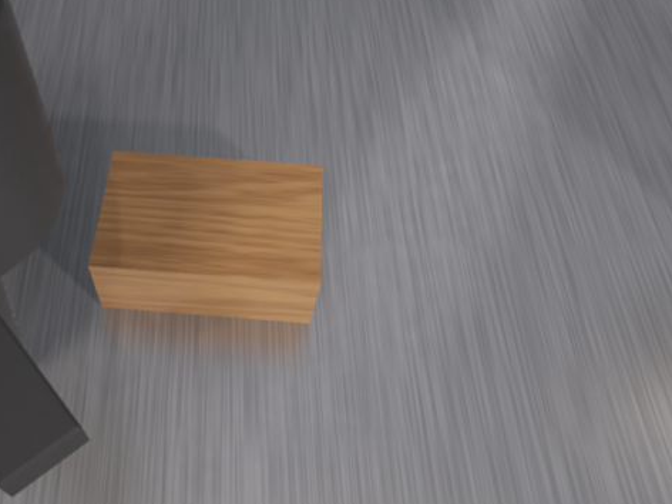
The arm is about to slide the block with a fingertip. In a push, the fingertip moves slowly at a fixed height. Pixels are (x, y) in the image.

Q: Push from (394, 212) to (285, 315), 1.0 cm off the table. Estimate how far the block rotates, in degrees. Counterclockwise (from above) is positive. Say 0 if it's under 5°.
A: -27
